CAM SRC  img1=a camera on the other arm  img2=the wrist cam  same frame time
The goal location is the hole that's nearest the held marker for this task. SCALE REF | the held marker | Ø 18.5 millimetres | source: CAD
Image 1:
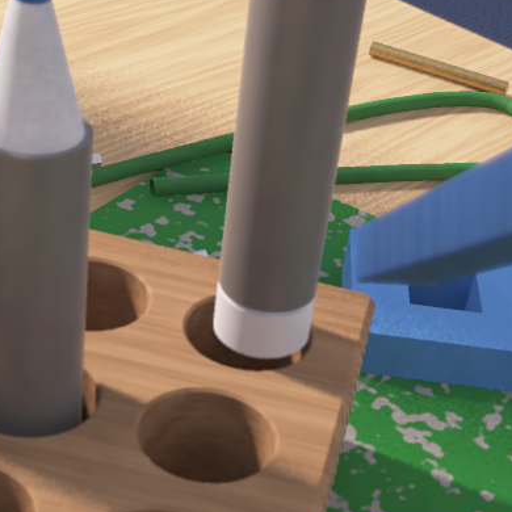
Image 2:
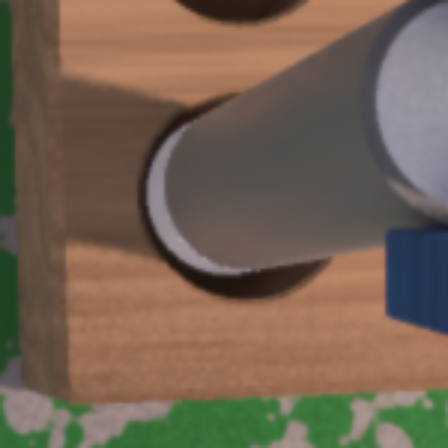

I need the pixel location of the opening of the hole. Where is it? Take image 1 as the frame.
[247, 330]
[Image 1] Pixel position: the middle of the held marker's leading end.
[260, 332]
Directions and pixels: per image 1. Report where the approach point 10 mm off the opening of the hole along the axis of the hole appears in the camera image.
[254, 287]
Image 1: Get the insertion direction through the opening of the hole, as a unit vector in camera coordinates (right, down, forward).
[-0.13, 0.74, 0.66]
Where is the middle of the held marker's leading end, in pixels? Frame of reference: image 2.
[224, 194]
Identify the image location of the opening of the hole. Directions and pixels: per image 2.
[245, 195]
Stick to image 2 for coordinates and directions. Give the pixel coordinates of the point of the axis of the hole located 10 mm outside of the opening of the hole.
[264, 189]
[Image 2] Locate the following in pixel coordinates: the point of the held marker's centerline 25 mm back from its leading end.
[275, 176]
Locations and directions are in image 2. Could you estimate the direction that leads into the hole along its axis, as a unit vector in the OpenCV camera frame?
[-0.21, 0.06, 0.98]
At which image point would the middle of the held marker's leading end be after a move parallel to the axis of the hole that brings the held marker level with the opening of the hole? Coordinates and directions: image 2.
[223, 194]
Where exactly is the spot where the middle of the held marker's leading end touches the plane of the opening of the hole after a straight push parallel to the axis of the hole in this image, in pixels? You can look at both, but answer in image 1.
[260, 333]
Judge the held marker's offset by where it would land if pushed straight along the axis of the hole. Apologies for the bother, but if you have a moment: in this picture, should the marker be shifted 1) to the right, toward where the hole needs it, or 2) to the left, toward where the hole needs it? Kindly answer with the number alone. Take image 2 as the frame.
1
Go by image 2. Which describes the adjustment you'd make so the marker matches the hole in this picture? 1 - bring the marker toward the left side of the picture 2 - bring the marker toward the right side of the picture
2
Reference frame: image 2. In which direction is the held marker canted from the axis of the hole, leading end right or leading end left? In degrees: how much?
1 deg left
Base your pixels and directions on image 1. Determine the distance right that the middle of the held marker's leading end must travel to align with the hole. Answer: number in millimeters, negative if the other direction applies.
-2.5
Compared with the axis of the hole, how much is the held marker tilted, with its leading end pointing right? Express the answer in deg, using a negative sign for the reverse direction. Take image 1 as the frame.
1
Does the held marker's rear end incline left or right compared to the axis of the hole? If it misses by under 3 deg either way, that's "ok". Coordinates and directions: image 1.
ok
